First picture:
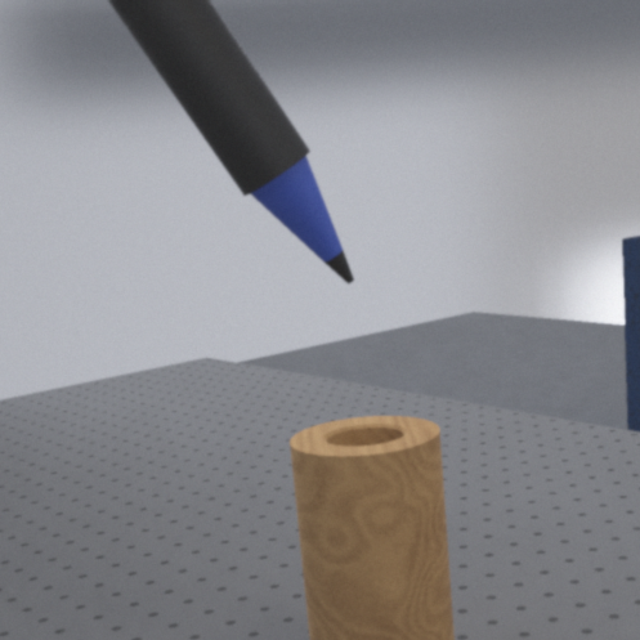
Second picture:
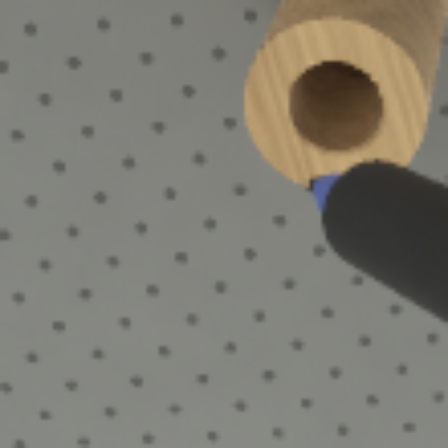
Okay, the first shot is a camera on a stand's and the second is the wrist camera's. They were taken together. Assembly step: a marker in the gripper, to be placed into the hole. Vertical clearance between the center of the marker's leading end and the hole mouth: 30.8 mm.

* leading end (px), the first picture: [351, 281]
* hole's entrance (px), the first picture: [365, 434]
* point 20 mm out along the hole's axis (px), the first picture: [356, 336]
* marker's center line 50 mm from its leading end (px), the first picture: [196, 54]
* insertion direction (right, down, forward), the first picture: [0.07, 0.97, 0.21]
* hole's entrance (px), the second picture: [335, 108]
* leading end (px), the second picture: [313, 182]
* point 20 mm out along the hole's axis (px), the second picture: [320, 154]
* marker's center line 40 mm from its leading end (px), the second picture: [417, 237]
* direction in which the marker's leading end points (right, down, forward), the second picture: [-0.42, -0.27, 0.87]
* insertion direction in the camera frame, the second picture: [0.04, -0.48, 0.87]
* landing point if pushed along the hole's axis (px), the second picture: [336, 108]
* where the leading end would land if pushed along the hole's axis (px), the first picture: [364, 434]
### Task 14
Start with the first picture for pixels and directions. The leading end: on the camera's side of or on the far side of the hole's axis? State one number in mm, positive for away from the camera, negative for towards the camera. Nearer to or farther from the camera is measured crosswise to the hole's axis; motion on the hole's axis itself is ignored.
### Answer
0.1
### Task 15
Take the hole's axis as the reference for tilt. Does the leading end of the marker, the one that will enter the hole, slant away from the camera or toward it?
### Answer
away
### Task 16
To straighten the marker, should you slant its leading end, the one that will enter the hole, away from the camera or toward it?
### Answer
toward
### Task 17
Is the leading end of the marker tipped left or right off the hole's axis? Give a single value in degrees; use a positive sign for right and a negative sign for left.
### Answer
29
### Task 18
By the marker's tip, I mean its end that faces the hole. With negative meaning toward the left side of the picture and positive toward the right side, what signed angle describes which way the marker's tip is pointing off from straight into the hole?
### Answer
+29°
